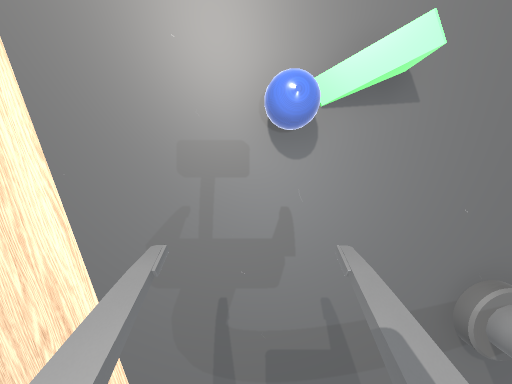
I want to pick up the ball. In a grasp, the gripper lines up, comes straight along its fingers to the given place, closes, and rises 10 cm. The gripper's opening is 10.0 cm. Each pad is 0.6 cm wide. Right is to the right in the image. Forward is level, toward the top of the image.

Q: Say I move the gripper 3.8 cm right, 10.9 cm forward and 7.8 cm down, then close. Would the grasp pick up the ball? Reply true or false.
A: true

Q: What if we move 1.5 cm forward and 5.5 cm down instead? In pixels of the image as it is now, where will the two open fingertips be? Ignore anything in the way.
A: [195, 207] and [309, 208]

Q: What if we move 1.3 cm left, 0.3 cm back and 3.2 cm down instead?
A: [170, 235] and [300, 235]
